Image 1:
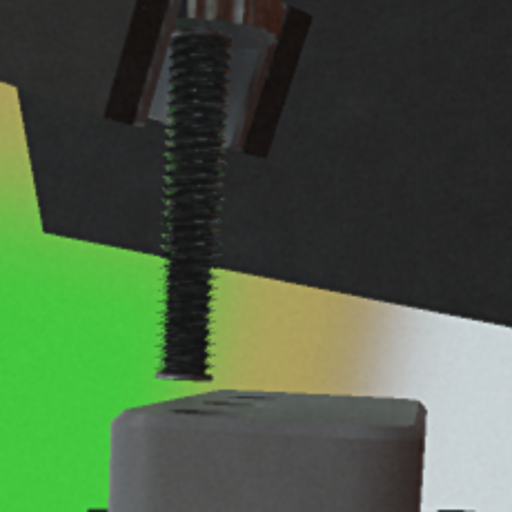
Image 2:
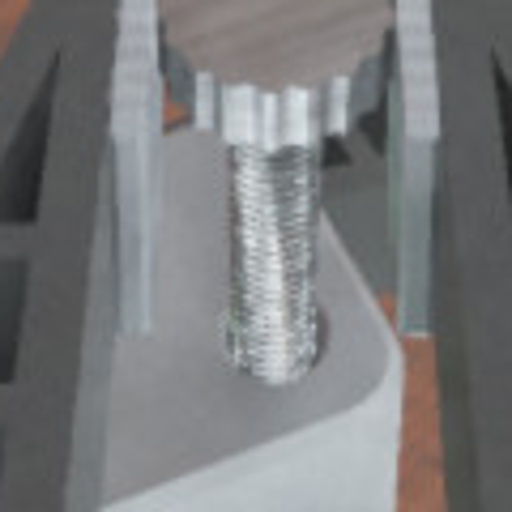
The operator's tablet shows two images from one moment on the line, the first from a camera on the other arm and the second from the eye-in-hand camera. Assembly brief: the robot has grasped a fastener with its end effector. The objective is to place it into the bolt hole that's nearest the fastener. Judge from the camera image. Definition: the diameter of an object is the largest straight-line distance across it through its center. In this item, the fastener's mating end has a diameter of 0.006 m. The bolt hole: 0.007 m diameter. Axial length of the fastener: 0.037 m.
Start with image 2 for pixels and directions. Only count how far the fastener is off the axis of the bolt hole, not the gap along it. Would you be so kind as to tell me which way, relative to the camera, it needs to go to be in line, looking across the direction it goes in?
Away from the camera

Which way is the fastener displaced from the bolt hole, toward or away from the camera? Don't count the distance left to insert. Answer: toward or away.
toward

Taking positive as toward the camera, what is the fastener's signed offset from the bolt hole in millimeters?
+3 mm
